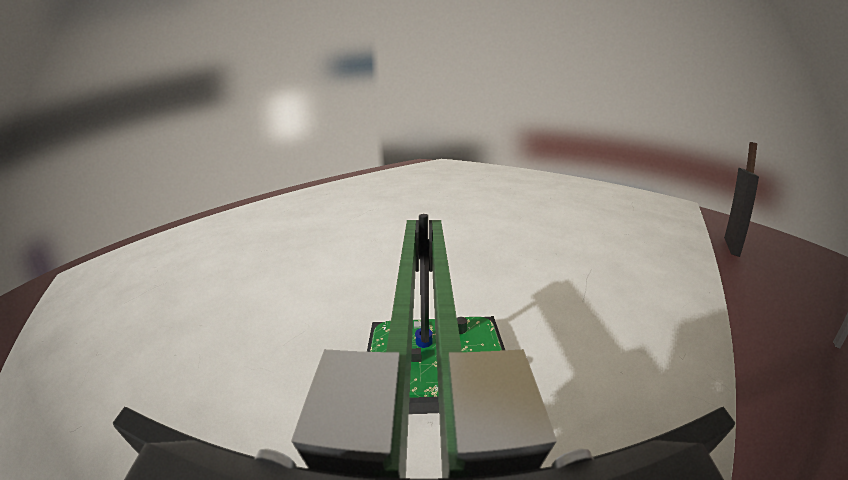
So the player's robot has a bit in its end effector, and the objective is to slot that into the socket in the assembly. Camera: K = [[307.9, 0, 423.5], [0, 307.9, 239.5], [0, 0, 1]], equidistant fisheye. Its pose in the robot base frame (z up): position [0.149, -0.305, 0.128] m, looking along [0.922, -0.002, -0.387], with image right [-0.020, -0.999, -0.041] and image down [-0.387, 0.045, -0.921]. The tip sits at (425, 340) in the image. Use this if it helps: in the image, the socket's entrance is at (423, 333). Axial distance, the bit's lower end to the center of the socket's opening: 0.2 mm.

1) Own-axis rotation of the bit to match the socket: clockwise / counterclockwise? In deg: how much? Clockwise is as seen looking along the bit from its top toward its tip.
Hard to tell from this view: somewhere between 32° clockwise and 10° counterclockwise. I'd look again from closer, or from another side.
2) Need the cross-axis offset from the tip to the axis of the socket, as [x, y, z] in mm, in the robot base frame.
[6.4, 0.7, 0.0]
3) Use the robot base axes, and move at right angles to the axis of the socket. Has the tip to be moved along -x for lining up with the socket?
No
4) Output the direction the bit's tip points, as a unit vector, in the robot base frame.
[0.00, 0.03, -1.00]
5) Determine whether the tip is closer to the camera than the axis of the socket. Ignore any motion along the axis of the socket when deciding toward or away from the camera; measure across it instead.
Yes
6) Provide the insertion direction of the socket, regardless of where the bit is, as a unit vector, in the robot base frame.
[0.00, 0.00, -1.00]
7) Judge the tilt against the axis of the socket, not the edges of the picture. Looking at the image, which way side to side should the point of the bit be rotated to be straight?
Right
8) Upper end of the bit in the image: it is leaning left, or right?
right
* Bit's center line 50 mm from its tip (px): (424, 254)
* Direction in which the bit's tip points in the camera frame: [0.01, 0.92, 0.39]
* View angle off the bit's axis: 49°
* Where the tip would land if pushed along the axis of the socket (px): (425, 340)
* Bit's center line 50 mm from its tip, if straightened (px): (420, 254)
